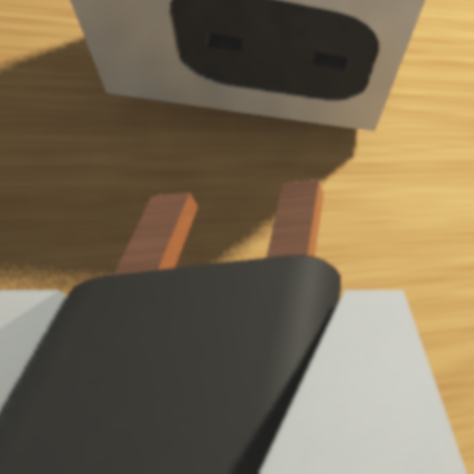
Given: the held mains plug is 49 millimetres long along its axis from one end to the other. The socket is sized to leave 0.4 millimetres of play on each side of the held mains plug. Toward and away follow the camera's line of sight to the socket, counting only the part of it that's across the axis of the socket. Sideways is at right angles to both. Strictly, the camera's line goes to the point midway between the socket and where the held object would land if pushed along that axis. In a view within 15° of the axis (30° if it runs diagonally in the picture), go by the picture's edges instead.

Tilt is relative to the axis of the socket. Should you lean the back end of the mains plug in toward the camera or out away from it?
away
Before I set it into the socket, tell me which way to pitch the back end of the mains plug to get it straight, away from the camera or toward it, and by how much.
Away from the camera by 16°
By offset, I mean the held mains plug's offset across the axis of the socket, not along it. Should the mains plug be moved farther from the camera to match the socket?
Yes
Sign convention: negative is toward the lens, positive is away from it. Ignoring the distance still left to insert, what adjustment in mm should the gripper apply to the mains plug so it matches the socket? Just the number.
1.0
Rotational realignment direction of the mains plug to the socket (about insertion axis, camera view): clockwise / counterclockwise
clockwise
